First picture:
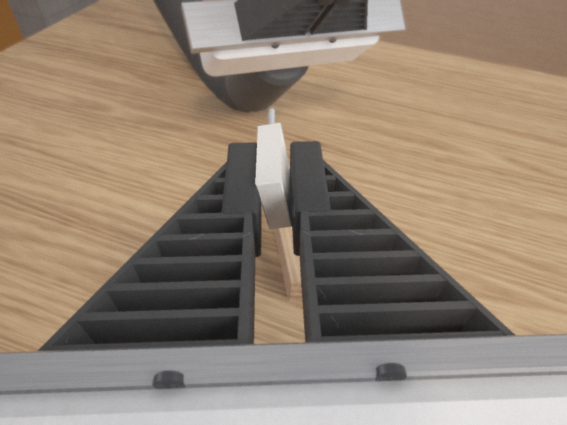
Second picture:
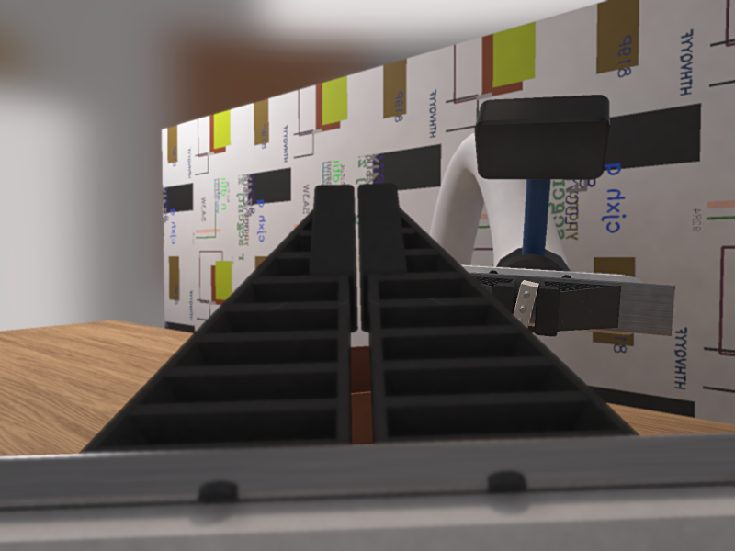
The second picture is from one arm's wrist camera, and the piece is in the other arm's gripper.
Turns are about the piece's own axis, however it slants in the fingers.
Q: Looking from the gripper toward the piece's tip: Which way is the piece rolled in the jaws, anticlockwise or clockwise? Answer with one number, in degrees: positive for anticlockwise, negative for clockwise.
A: 9.6
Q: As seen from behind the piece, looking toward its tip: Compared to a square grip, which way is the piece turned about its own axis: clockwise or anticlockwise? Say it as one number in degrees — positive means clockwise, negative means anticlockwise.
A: -9.6
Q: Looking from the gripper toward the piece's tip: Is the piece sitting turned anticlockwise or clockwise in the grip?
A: anticlockwise
